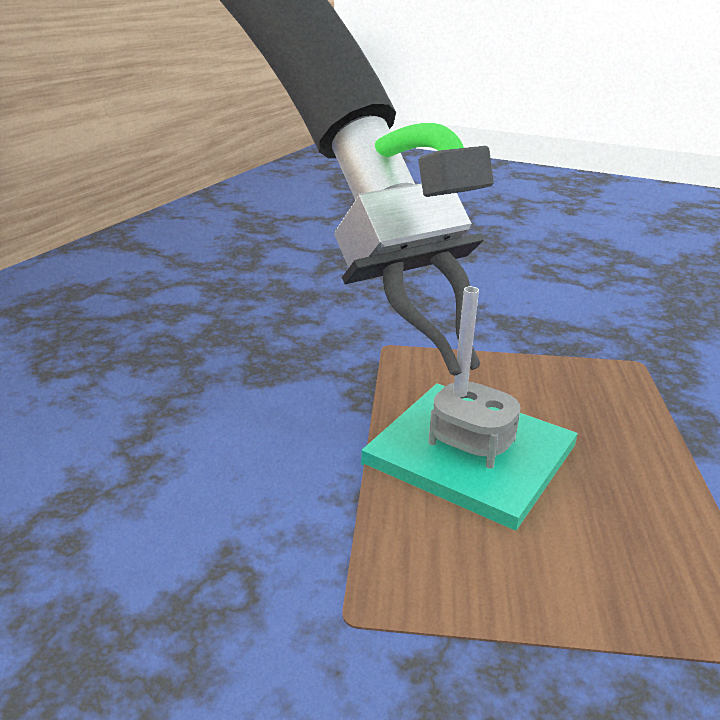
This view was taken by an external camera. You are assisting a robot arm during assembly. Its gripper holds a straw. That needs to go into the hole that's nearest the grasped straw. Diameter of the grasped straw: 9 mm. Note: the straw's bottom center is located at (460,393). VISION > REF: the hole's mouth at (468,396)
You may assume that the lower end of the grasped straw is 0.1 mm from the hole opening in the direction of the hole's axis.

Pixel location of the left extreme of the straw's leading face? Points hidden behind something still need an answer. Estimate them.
(453,392)
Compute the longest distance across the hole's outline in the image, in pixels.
18 px
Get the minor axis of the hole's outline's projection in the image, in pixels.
10 px
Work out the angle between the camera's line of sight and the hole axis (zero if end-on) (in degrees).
58°
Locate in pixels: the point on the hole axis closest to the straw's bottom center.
(468,395)
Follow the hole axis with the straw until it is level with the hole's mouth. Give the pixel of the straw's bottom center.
(460,393)
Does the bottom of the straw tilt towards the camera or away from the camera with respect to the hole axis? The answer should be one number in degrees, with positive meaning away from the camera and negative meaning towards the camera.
0
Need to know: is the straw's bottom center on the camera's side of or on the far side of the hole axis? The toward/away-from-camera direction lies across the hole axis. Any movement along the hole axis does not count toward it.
far side
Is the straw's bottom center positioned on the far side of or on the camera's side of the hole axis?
far side
